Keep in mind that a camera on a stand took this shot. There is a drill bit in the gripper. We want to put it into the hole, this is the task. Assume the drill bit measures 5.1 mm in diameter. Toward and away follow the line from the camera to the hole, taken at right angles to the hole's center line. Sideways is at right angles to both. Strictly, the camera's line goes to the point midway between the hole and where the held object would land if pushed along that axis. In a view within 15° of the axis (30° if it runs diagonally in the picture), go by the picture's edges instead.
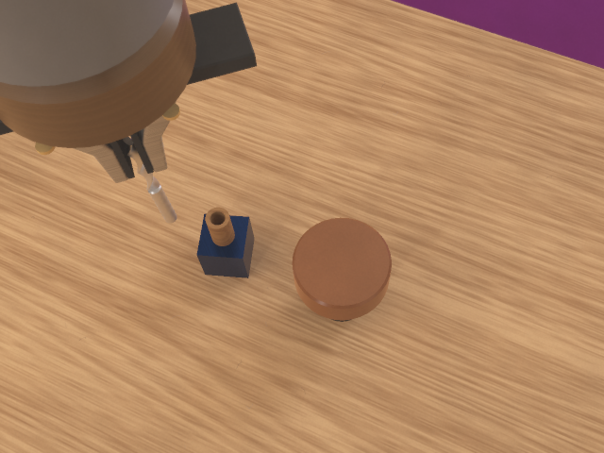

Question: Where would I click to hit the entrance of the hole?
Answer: [217, 217]
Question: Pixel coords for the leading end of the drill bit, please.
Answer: [171, 218]
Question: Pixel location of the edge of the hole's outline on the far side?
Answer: [214, 211]
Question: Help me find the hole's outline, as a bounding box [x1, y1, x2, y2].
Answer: [209, 211, 224, 224]
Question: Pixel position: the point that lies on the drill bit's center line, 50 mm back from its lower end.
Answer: [136, 156]
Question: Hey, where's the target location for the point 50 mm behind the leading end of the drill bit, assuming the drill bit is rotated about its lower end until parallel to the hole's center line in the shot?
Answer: [140, 150]
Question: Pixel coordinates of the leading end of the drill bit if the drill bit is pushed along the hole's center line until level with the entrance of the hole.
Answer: [177, 231]
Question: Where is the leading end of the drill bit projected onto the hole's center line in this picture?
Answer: [212, 203]
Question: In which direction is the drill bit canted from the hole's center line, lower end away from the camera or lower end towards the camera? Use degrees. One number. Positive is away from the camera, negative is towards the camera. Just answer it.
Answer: 2
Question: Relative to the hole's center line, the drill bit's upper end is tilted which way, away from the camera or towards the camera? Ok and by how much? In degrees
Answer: Towards, 2 degrees
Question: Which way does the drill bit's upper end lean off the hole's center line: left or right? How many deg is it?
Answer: Left, 2 degrees
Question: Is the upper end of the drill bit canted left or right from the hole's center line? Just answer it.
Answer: Left
